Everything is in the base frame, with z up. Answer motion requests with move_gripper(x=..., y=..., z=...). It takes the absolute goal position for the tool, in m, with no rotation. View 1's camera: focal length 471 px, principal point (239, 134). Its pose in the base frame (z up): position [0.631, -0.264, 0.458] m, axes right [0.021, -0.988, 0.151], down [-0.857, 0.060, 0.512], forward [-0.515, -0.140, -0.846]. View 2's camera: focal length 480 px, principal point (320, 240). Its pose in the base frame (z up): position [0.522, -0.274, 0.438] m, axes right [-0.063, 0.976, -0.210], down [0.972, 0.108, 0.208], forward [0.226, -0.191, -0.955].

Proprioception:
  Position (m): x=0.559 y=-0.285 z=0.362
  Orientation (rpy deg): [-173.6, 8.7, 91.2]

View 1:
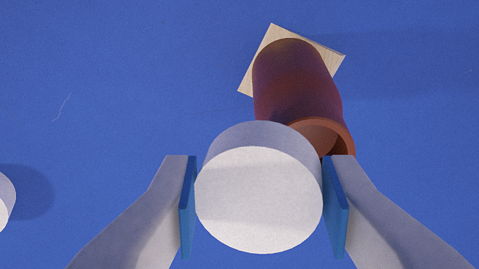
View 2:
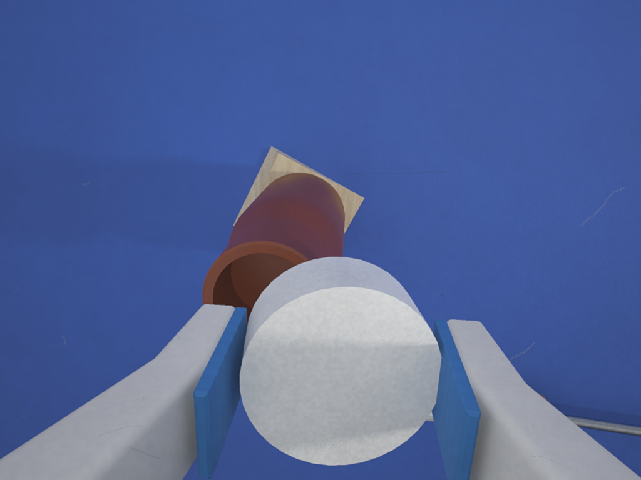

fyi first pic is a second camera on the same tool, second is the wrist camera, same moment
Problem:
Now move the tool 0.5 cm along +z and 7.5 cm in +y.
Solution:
move_gripper(x=0.559, y=-0.210, z=0.367)

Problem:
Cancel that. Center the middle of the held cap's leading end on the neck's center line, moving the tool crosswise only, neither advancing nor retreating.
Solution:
move_gripper(x=0.558, y=-0.299, z=0.364)
